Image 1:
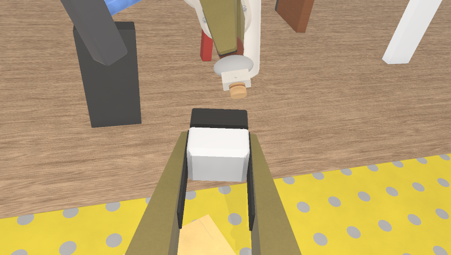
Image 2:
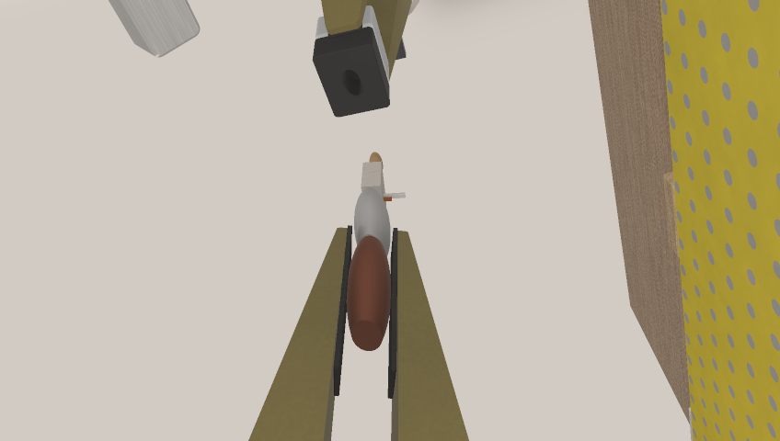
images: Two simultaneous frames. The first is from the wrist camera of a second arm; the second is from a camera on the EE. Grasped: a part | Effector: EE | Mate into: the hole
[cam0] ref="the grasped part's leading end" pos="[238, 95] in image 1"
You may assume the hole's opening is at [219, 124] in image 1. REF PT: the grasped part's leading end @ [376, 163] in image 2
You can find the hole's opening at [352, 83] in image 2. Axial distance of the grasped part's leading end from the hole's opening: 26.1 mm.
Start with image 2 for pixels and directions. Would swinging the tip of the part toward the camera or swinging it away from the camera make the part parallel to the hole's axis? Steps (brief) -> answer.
If it were straight, the part would be seen about 43° from end-on
It's seen about 37° from end-on
Its back end leans 43 - 37 = 6° toward the camera, so its tip points away from the camera
Answer: toward

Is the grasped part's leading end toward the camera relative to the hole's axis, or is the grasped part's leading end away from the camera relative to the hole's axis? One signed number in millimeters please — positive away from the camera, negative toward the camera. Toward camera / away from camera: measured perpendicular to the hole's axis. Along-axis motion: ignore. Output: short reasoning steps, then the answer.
Image 2: tip at [376, 163], hole at [352, 83]
Image 1: tip at [238, 95], hole at [219, 124]
Let g be the gap along the axis, d the offset away from image 2's camera, and s the offset to the right in image 2
s ≈ 7.1 mm
In image 2 it looks 20.8 mm out along the axis: 0.57 g + 0.82 d - 0.03 s = 20.8
In image 1 it looks 9.1 mm across the axis (right is positive): 0.96 d + 0.28 s = 9.1
Solving: g = 26.2 mm, d = 7.4 mm
Answer: 7.4

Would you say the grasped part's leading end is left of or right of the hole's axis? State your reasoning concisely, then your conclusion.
Tip at [376, 163], hole at [352, 83]
Gap along the axis ≈ 26.1 mm
Pushed straight in, it lands at [376, 104]
Its miss has a component of 24.0 px right
Scale that way ≈ 3.36 px/mm
Offset = 24.0 / 3.36 = 7.1 mm
Answer: right

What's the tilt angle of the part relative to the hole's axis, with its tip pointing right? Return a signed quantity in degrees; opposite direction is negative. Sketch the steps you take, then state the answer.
Tip at [376, 163]
50 mm back along its center line: [368, 309]
If it were straight, that would be at [376, 321]
The difference has a component of 8.9 px left
At about 4.73 px/mm, that's 8.9 / 4.73 = 1.9 mm
Its back end leans asin(1.9 / 50) = 2° that way, so its tip points right
Answer: 2

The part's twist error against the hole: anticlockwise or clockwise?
The twist error is clockwise.

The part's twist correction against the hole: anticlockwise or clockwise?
The twist correction is anticlockwise.

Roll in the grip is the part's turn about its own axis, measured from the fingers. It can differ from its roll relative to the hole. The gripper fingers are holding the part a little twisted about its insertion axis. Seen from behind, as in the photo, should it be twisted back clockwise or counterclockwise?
Clockwise

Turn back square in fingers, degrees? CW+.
+8°
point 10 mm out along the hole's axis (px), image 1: [219, 109]
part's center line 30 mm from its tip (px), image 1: [232, 61]
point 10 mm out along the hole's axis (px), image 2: [351, 104]
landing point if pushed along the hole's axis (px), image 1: [240, 133]
